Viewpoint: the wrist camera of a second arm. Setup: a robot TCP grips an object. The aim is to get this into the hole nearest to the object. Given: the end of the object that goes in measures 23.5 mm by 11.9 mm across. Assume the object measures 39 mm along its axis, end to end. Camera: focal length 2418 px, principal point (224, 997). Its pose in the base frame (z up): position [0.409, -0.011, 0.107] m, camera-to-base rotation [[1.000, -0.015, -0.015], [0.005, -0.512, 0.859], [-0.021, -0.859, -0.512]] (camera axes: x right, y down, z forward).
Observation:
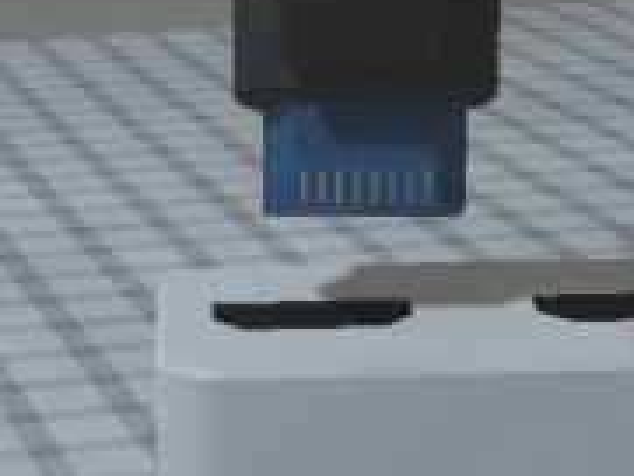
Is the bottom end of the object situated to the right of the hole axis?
yes
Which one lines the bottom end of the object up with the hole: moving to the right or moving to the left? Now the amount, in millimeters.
6.0 mm left
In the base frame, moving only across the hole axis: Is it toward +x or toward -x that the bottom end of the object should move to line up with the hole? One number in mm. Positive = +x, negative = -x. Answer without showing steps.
-6.1
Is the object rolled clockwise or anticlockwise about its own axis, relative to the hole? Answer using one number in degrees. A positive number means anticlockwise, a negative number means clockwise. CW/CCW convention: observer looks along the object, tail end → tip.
-2
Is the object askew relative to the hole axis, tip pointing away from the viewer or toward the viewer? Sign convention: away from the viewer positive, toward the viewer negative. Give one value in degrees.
-18
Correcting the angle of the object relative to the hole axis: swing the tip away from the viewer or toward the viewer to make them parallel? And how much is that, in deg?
18° away
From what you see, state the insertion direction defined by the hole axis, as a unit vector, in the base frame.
[0.00, 0.00, -1.00]
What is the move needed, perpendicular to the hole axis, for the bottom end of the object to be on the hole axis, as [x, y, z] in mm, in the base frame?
[-6.1, -1.4, 0.0]
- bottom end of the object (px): (363, 212)
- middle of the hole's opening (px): (312, 314)
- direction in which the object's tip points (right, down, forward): [0.00, 0.98, 0.22]
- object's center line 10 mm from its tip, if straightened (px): (364, 122)
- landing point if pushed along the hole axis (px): (363, 310)
